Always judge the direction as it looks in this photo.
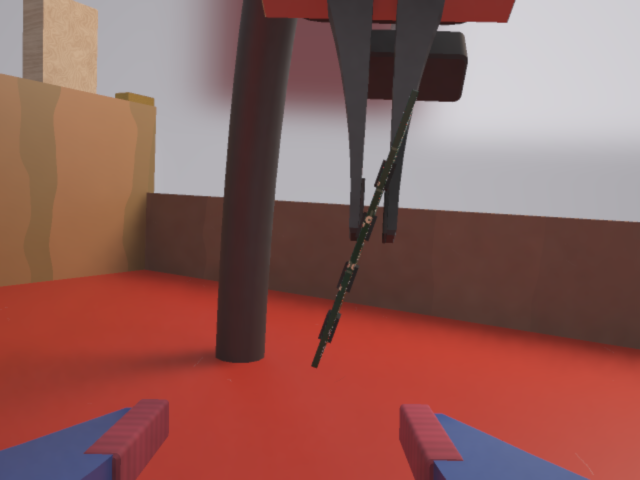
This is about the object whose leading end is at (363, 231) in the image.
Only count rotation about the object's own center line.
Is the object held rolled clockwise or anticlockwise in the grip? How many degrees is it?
clockwise, 16.8°
